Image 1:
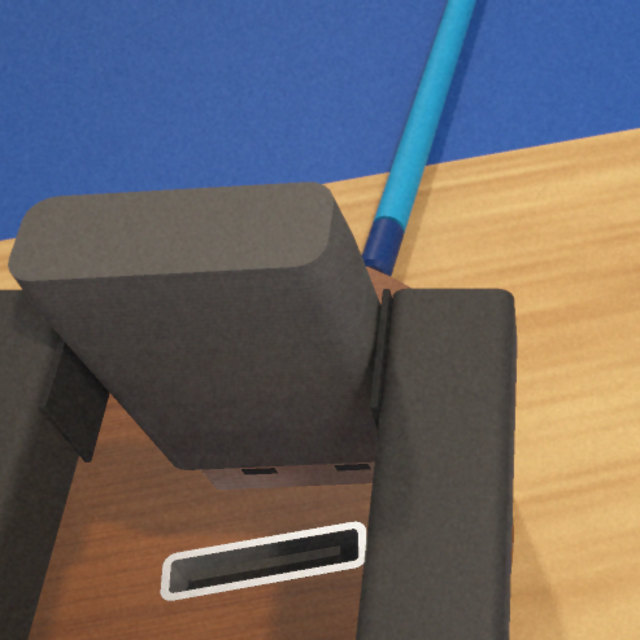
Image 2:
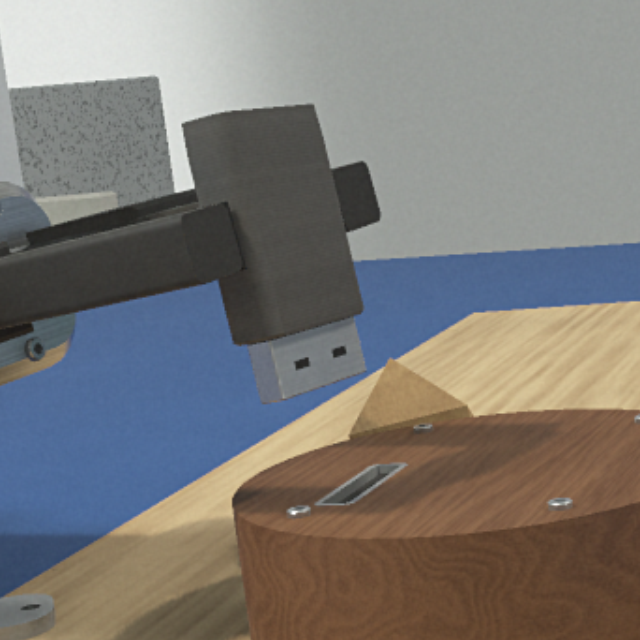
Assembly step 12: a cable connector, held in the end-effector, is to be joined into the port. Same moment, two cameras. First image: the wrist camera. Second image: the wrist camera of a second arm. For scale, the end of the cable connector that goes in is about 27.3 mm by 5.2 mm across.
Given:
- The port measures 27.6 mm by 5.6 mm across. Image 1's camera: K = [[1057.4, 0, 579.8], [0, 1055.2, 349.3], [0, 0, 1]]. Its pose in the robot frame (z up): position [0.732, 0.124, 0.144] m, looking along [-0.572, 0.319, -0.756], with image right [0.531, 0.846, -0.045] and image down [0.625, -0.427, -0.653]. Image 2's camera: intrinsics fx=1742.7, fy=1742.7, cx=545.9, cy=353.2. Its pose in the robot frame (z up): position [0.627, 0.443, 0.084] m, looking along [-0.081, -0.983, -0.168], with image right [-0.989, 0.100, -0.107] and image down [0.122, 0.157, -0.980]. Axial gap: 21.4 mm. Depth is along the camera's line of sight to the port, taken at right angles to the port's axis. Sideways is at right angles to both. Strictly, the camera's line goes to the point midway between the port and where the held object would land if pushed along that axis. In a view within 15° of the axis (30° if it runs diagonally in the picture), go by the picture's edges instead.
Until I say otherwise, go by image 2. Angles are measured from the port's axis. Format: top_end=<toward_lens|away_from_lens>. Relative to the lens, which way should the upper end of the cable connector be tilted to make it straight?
top_end=toward_lens
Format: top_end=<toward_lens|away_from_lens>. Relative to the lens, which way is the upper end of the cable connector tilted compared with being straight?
top_end=away_from_lens
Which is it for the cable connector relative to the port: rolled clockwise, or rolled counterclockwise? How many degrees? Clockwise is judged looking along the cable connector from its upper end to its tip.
clockwise, 10°
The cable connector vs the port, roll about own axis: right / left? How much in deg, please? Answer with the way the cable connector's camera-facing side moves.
left, 10°
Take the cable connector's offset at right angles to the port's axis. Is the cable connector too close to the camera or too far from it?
Too close
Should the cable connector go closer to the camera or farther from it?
Farther
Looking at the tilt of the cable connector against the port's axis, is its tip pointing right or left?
right
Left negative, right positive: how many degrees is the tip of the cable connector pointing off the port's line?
6°
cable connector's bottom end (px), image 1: [319, 468]
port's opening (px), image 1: [265, 560]
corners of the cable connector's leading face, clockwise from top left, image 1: [222, 455], [422, 446], [419, 482], [215, 490]
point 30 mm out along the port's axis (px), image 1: [200, 441]
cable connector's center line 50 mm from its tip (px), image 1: [172, 230]
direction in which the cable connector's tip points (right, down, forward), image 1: [0.07, 0.54, 0.84]
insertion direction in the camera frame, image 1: [0.04, 0.65, 0.76]
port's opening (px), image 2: [362, 483]
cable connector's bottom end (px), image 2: [315, 387]
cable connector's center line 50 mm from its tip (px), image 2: [249, 113]
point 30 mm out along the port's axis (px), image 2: [342, 327]
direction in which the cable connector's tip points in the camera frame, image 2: [0.22, 0.97, 0.08]
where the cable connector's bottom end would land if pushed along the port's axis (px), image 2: [331, 502]
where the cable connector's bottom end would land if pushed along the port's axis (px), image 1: [352, 550]
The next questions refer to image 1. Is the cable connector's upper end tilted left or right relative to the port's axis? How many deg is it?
left, 5°
